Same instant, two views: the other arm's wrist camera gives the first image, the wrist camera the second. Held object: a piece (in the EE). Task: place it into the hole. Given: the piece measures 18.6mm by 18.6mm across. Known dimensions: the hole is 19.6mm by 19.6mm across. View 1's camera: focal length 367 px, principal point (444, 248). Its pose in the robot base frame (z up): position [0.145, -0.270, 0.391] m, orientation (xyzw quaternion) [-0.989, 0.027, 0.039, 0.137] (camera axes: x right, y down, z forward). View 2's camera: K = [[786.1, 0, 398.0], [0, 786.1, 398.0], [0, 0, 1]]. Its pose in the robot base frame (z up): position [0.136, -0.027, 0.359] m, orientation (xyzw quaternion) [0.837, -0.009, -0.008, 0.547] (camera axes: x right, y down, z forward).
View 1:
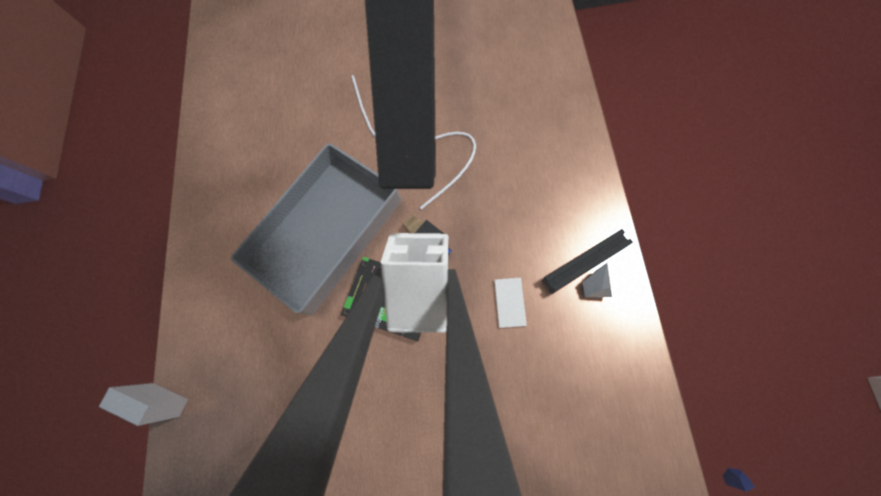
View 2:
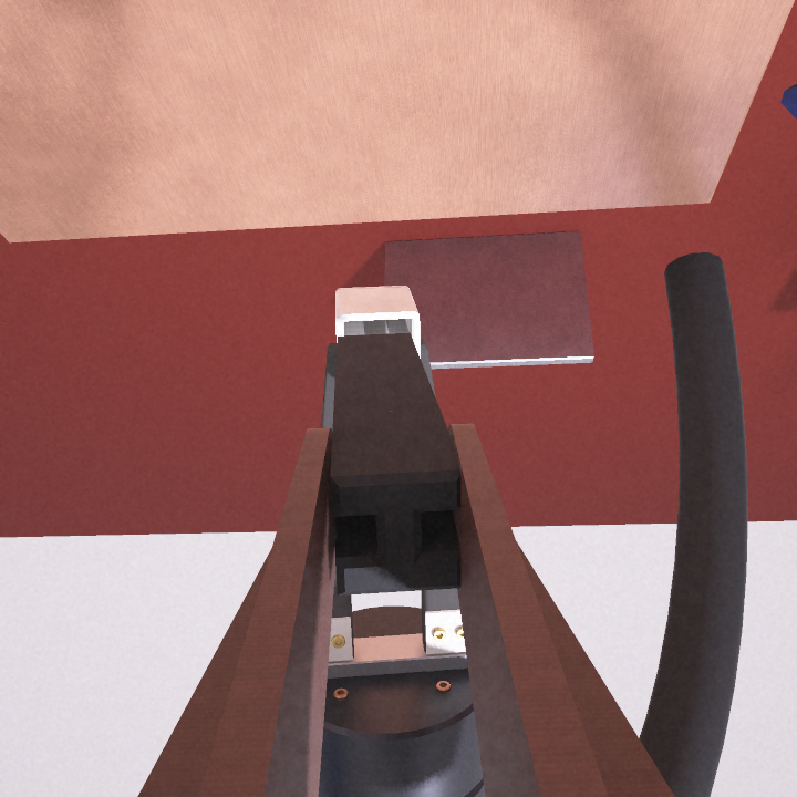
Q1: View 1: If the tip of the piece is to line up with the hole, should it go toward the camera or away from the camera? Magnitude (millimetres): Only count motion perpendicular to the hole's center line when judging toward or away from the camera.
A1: 4 mm toward
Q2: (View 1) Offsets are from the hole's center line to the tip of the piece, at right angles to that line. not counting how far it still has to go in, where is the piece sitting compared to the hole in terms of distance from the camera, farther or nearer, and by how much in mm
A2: farther, 4 mm
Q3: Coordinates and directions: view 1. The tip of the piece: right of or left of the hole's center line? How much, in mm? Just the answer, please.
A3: 2 mm left
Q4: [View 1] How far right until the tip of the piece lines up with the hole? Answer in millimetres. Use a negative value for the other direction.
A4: 2
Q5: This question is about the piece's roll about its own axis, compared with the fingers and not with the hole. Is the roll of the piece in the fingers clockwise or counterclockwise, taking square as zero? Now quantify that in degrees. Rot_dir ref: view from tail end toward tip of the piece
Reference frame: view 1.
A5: 0°
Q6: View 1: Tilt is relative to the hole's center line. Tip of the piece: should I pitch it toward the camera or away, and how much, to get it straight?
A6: Away, 5°
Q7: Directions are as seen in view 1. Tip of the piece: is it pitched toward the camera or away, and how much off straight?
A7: Toward, 5°
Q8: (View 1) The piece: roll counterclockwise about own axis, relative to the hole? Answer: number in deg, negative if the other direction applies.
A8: 0
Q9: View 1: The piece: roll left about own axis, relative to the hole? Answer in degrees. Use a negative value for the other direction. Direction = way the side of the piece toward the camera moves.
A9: 0
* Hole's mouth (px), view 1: (416, 248)
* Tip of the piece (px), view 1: (409, 183)
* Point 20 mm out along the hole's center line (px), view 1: (414, 199)
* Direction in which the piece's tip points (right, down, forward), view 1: [0.00, 0.91, 0.41]
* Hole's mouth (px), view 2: (378, 353)
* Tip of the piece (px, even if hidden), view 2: (375, 368)
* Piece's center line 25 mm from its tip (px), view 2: (378, 395)
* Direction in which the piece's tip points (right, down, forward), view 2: [-0.06, -0.28, 0.96]
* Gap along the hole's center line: 25 mm
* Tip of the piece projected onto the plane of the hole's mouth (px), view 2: (370, 340)
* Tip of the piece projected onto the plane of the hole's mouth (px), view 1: (411, 242)
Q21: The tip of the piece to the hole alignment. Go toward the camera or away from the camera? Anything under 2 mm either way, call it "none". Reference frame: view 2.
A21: Away
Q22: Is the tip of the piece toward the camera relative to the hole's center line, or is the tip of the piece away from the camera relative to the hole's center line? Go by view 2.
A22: Toward
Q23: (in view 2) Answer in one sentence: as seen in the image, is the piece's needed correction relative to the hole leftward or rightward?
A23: Its needed correction is rightward.
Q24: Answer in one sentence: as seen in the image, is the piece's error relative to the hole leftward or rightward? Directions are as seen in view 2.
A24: Its error is leftward.
